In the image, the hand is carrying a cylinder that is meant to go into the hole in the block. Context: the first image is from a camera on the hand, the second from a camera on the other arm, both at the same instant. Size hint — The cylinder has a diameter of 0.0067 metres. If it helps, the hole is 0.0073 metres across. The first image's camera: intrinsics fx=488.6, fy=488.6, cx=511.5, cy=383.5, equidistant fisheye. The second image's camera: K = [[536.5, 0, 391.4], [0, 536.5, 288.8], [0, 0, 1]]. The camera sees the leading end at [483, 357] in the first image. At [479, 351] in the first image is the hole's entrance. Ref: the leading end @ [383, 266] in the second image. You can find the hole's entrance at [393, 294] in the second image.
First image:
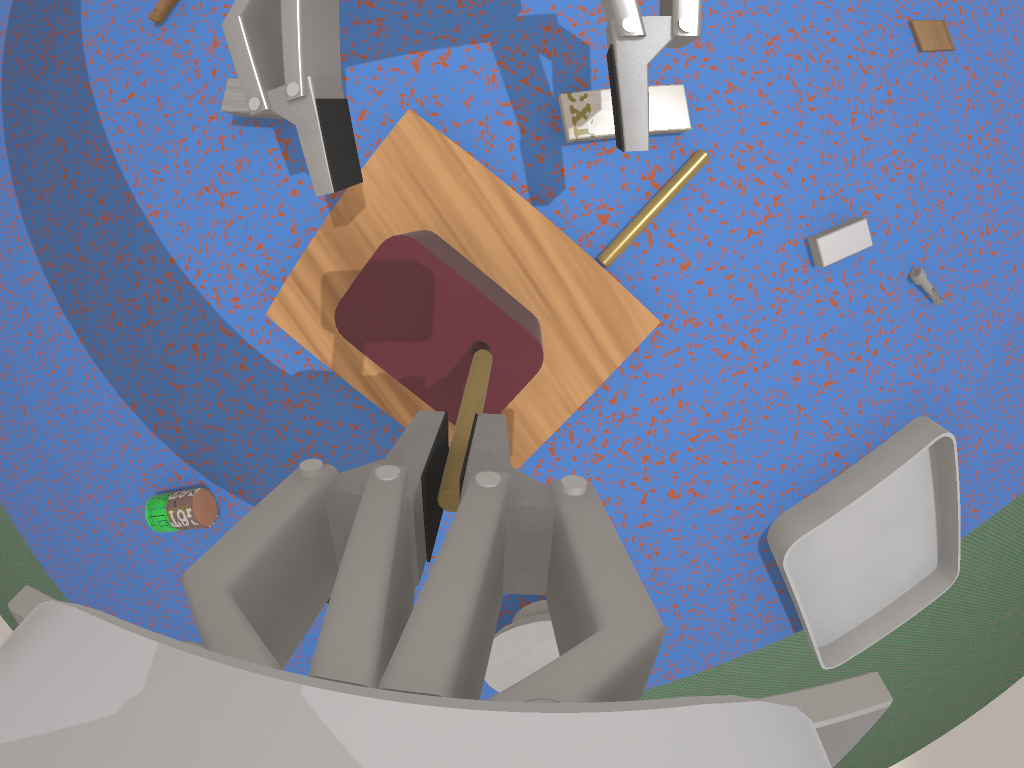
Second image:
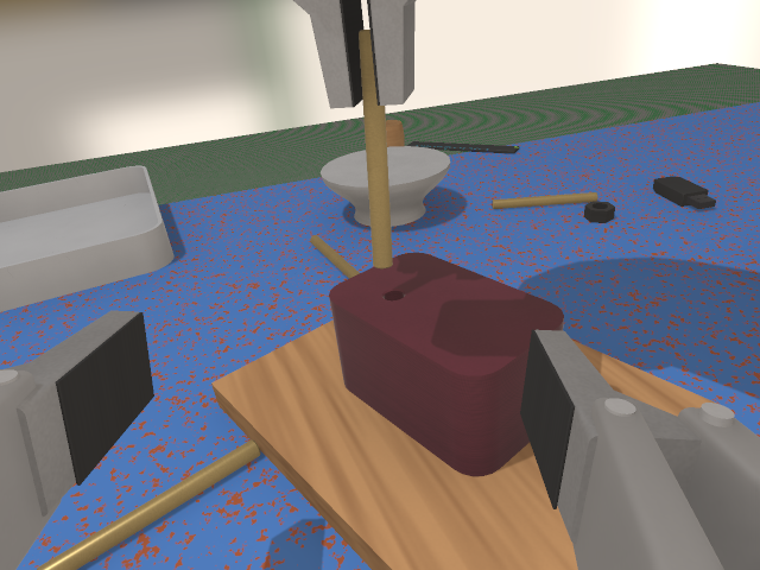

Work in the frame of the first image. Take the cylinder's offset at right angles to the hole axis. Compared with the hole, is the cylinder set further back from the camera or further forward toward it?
Further forward
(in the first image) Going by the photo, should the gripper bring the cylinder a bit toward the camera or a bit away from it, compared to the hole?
A bit away from the camera, 2 mm.
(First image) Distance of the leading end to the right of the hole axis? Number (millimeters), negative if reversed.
2
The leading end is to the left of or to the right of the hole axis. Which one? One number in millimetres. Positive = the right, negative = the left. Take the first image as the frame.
2
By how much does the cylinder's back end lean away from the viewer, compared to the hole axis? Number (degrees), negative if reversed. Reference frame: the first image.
9.1
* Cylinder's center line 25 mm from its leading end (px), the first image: [474, 394]
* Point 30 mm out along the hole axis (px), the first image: [470, 378]
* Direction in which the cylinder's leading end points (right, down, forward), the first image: [0.05, -0.49, 0.87]
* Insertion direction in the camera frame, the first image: [0.03, -0.35, 0.94]
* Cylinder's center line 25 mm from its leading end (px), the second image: [378, 192]
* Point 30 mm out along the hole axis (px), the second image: [385, 214]
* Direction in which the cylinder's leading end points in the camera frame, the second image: [0.05, 0.93, 0.36]
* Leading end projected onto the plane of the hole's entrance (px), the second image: [386, 296]
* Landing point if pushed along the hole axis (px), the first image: [485, 347]
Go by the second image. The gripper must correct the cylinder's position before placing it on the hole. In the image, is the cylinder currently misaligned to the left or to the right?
To the left
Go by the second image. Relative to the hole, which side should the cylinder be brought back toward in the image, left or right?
Right
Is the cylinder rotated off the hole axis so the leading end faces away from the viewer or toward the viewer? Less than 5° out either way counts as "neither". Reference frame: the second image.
Toward
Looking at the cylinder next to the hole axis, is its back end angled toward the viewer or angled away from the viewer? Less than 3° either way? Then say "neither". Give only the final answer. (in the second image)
Away
